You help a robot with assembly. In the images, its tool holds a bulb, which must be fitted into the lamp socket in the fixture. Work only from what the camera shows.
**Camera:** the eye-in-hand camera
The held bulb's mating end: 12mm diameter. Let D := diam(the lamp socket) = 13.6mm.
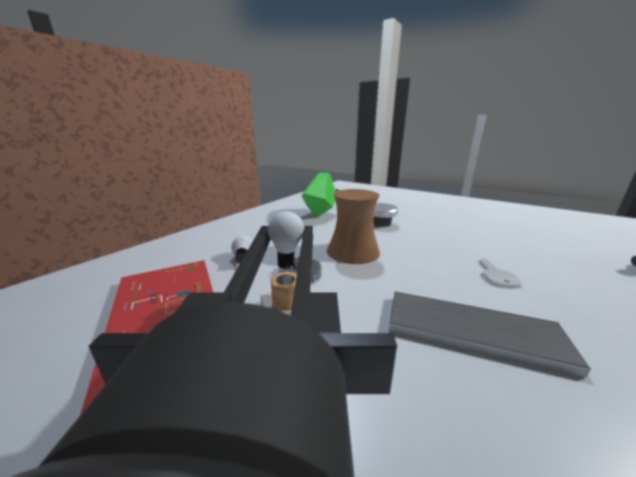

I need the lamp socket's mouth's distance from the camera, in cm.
18.8 cm
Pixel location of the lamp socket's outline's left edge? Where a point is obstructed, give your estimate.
x=275, y=280
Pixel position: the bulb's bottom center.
x=285, y=265
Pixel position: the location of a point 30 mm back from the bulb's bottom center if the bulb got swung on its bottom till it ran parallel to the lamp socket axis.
x=283, y=223
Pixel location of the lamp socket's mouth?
x=285, y=279
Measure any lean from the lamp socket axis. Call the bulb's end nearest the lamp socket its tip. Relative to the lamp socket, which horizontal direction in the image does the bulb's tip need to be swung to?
Right
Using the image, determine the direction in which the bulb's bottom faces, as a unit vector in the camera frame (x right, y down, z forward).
[-0.05, 0.92, 0.38]
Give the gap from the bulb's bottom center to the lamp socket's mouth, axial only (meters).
0.0117 m
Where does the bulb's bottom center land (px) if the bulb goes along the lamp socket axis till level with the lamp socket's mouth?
x=286, y=279
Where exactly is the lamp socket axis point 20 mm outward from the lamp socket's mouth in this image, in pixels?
x=284, y=253
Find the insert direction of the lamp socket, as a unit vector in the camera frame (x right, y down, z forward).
[0.00, 0.92, 0.39]
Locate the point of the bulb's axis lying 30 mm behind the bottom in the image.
x=286, y=223
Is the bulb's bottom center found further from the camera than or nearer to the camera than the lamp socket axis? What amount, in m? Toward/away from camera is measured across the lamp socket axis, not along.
nearer, 0.0007 m
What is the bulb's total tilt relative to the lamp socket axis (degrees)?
3 degrees
